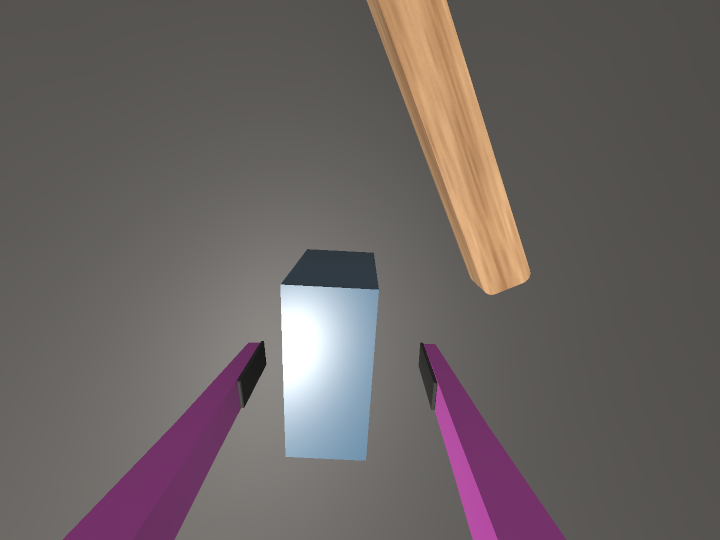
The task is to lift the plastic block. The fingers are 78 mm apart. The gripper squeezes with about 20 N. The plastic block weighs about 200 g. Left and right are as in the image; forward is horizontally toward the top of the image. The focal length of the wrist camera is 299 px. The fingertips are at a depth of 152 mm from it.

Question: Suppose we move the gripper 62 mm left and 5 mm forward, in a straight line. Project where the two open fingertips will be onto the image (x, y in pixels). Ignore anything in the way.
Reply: [142, 342] and [296, 344]

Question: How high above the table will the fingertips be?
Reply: 44 mm

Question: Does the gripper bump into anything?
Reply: Yes

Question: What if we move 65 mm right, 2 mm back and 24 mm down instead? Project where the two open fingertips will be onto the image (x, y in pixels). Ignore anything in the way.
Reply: [390, 332] and [523, 333]

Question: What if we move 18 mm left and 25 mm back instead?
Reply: [236, 393] and [382, 395]
